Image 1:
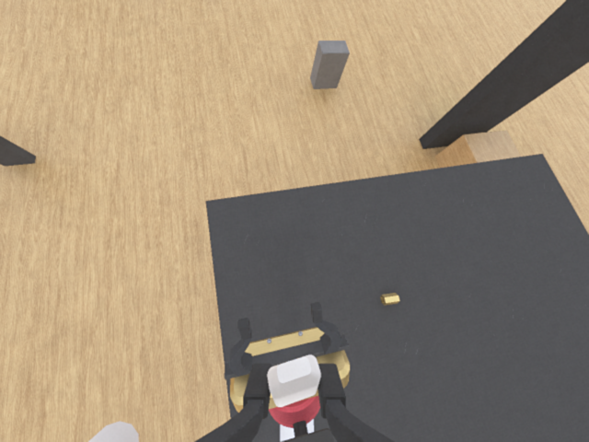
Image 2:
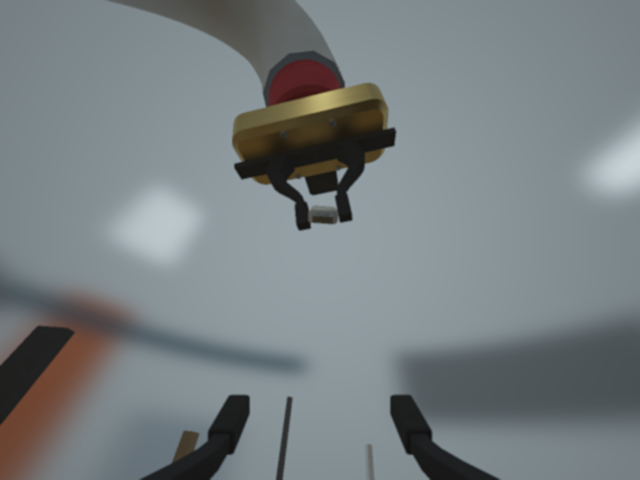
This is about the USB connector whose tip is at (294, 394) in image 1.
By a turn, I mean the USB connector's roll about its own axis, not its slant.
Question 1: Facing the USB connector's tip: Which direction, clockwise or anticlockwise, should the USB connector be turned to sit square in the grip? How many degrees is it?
16° anticlockwise
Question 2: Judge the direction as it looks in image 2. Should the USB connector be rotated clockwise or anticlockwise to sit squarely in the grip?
anticlockwise
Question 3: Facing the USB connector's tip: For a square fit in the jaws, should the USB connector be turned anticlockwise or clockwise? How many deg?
16° anticlockwise
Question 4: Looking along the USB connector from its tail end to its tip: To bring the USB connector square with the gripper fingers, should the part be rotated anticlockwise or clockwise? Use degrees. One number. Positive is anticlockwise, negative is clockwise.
-16
